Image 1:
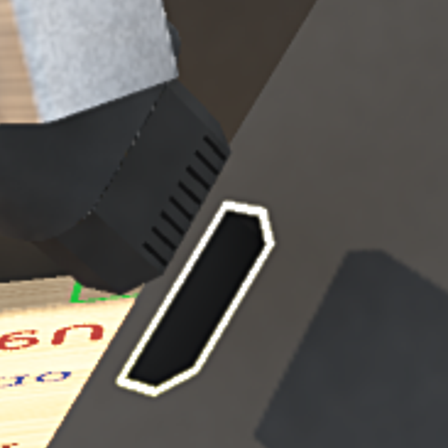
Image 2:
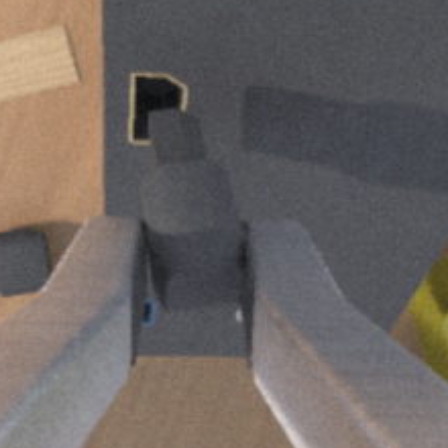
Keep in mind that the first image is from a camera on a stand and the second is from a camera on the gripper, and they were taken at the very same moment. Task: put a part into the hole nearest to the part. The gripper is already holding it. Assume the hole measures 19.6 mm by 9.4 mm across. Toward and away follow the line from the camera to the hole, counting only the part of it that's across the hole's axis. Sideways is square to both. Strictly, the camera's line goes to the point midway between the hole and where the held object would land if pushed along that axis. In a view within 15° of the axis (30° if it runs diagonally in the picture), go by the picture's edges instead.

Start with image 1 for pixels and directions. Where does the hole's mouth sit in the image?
[203, 299]
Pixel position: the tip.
[166, 208]
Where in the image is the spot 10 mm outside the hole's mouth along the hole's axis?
[131, 242]
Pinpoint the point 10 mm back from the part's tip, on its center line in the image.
[101, 145]
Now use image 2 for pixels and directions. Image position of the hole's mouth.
[157, 110]
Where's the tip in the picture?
[173, 142]
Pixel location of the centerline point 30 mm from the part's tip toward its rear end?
[202, 292]
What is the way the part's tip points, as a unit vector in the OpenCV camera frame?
[-0.17, -0.74, 0.65]
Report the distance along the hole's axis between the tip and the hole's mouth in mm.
11 mm
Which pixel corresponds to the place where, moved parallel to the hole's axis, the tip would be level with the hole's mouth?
[173, 98]
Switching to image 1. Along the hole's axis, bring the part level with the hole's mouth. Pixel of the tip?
[240, 269]
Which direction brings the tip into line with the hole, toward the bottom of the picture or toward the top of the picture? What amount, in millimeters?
Down, 4 mm
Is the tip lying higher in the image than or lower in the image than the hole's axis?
Higher
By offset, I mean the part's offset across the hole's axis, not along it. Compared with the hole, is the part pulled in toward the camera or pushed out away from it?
Pulled in
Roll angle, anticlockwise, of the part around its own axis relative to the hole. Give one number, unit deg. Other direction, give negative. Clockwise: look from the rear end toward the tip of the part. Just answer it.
4
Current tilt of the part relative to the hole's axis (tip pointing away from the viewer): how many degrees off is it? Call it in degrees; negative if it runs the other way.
8
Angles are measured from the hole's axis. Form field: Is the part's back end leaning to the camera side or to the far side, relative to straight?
The back end leans 8° to the camera side.
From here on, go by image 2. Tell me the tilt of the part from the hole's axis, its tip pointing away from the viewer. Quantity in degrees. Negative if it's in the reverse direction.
1
